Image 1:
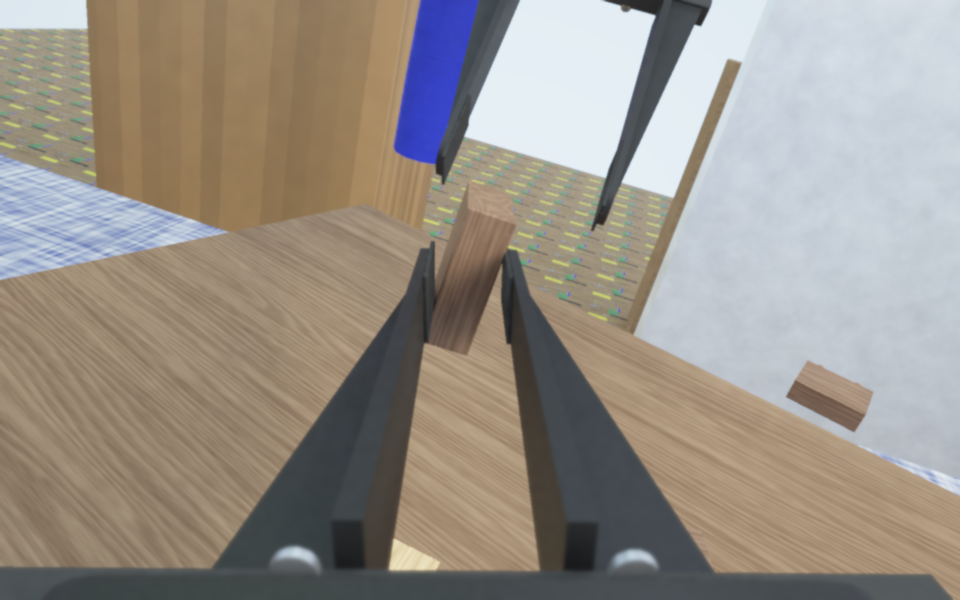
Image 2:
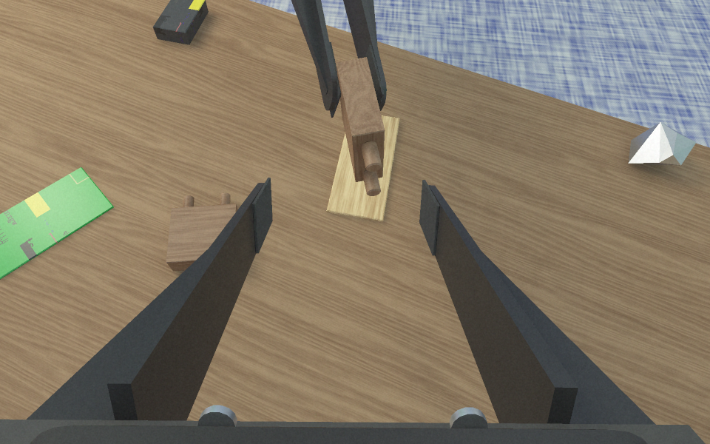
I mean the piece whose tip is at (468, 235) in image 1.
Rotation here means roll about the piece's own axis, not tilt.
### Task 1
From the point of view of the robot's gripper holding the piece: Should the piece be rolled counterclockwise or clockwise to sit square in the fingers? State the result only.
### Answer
counterclockwise

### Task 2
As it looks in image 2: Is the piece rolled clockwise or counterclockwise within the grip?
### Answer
counterclockwise

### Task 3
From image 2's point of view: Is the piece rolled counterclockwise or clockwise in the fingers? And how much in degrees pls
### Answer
counterclockwise, 18°

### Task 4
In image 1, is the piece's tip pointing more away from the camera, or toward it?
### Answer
away
